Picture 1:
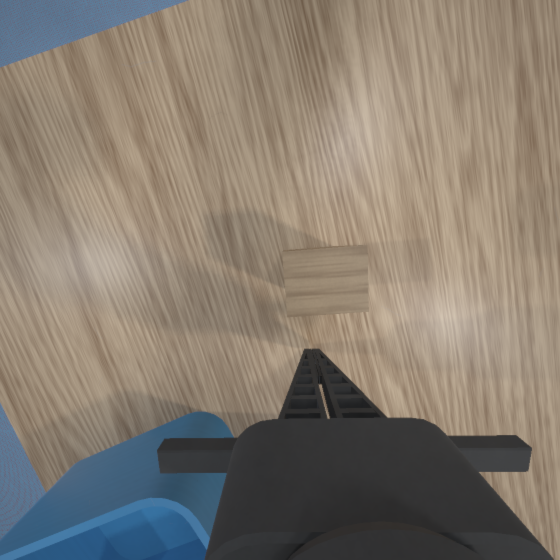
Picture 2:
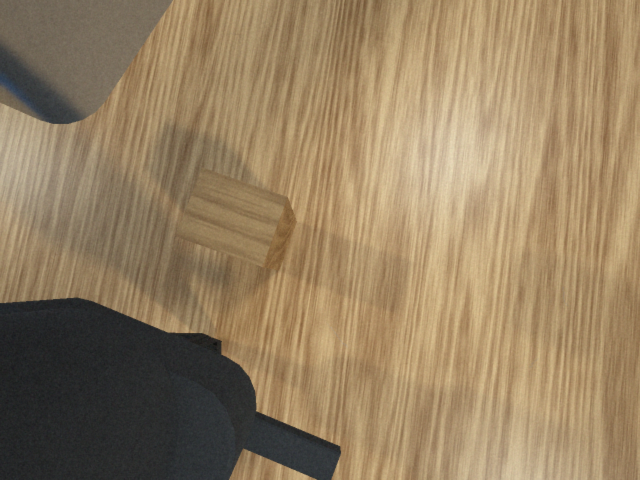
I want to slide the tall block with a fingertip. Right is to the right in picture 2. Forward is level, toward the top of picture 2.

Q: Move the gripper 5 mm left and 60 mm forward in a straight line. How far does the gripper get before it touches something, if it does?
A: About 46 mm
